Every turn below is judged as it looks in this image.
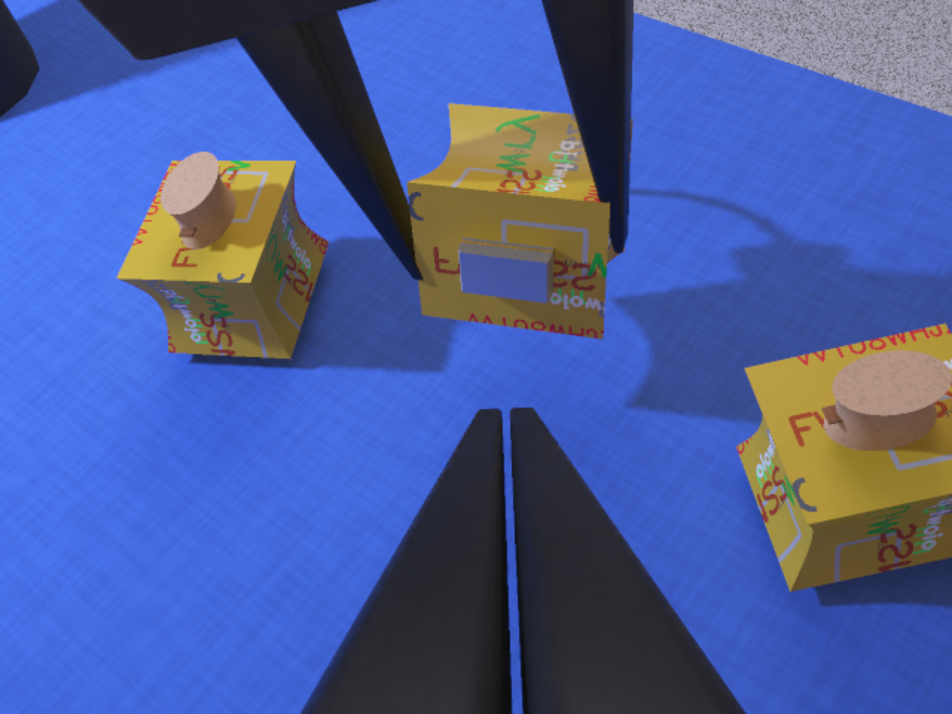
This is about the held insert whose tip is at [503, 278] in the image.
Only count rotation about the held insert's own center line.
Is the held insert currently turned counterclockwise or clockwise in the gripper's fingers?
clockwise

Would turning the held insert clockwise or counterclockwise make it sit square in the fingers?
counterclockwise

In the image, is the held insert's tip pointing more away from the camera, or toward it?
toward
